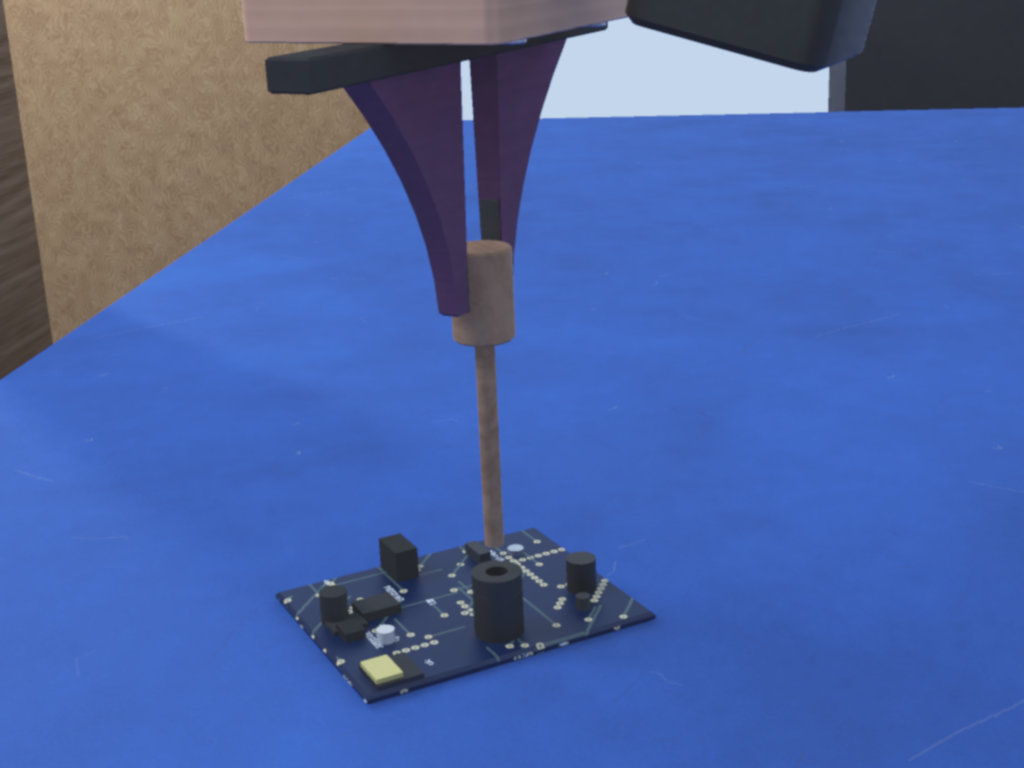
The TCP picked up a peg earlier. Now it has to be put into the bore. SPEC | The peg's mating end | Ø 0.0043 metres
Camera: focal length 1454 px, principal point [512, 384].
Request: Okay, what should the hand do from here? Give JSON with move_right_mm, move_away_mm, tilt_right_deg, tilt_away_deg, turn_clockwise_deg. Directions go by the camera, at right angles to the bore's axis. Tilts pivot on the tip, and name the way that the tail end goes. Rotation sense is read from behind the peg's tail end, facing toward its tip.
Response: {"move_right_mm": 0.2, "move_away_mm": 0.0, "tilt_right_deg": 0, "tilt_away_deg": 0, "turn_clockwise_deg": 0}
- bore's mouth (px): [496, 571]
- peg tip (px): [494, 543]
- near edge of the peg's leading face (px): [494, 547]
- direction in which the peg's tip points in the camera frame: [0.04, 0.95, 0.32]
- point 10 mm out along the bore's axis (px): [494, 529]
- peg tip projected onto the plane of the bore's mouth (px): [495, 571]
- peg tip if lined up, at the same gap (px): [495, 543]
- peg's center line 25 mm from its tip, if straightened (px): [489, 437]
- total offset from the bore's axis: 0 mm
